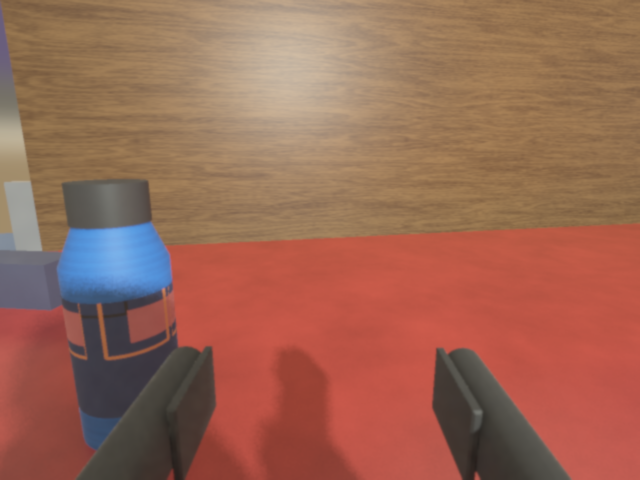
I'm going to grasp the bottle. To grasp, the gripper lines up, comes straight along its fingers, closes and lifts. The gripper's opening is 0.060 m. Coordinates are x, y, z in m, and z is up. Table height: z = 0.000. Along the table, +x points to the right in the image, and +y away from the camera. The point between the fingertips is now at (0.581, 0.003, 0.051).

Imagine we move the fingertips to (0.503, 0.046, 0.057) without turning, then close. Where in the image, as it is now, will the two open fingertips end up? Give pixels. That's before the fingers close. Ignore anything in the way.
(38, 297) and (195, 298)

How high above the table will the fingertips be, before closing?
0.057 m

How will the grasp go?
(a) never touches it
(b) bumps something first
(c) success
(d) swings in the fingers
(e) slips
c

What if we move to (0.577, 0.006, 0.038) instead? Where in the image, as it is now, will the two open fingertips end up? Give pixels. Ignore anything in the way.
(205, 407) and (411, 408)

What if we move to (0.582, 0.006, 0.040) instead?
(222, 401) and (430, 402)

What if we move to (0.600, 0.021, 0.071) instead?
(284, 284) and (480, 284)

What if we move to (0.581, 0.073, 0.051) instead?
(256, 288) and (388, 288)

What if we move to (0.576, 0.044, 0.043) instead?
(229, 333) and (385, 333)

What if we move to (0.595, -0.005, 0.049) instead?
(259, 399) and (493, 400)

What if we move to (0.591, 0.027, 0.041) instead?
(263, 360) and (439, 362)
